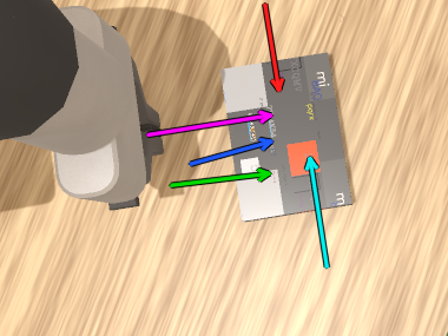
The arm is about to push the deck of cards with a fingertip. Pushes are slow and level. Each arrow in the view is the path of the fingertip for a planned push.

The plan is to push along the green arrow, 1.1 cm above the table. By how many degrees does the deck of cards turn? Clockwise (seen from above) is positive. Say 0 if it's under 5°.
-12
